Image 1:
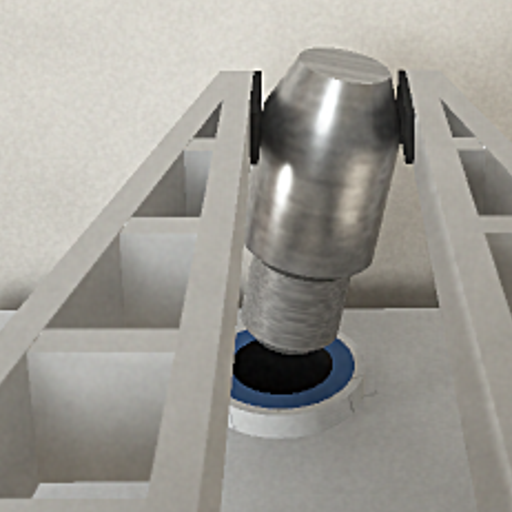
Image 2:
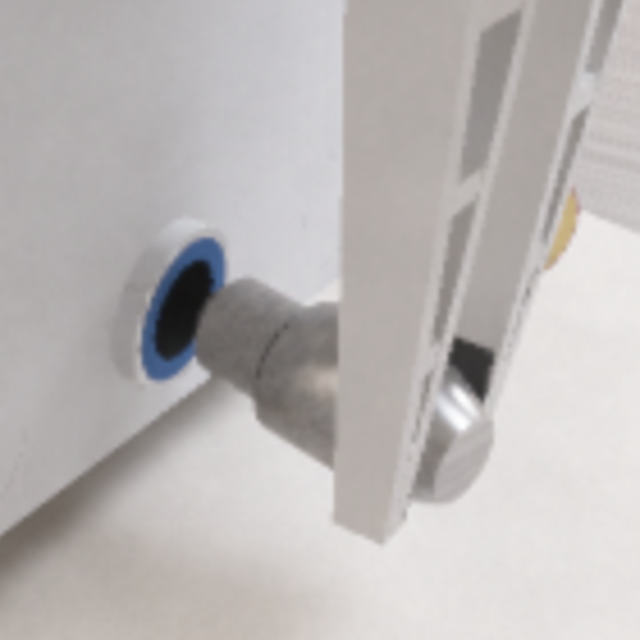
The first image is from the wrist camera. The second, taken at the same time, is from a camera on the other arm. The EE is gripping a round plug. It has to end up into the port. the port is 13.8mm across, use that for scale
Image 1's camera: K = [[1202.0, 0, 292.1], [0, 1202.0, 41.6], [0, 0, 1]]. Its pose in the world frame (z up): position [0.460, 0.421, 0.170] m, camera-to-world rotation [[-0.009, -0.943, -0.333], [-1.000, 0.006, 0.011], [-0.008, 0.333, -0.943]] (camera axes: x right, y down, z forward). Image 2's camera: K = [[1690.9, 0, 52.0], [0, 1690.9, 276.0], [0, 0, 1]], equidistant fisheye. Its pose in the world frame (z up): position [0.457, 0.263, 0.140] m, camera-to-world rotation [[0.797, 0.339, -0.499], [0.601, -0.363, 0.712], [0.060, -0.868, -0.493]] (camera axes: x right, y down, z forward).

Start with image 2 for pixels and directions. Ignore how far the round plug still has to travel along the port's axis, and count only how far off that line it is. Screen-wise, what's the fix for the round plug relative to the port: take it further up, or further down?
Take it further down on the screen.

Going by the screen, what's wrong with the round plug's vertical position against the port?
It's high

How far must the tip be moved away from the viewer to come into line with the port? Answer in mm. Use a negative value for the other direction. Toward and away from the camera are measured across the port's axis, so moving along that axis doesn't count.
1.4

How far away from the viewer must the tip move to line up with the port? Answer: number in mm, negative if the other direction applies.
1.4

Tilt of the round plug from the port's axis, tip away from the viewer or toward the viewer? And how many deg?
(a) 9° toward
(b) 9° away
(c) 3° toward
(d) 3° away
b

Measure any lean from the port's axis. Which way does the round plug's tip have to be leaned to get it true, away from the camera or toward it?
Toward

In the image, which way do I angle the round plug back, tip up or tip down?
Tip down

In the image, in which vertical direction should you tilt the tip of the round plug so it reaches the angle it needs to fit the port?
Down
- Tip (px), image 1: (286, 334)
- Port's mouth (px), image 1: (281, 363)
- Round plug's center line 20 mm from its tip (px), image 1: (315, 200)
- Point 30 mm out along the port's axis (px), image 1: (279, 161)
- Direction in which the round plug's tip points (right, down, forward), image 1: [-0.18, 0.93, 0.32]
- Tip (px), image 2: (219, 317)
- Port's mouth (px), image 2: (184, 310)
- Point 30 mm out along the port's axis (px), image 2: (391, 396)
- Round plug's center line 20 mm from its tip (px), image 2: (340, 389)
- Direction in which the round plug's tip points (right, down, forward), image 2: [-0.67, -0.41, 0.63]
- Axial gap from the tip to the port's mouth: 5.6 mm
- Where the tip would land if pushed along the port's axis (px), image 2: (182, 302)
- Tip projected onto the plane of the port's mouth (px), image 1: (287, 370)

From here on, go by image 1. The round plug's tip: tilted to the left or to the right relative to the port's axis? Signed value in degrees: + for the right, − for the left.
-11

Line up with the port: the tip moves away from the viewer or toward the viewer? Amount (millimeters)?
Away, 1.4 mm

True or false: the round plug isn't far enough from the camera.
True
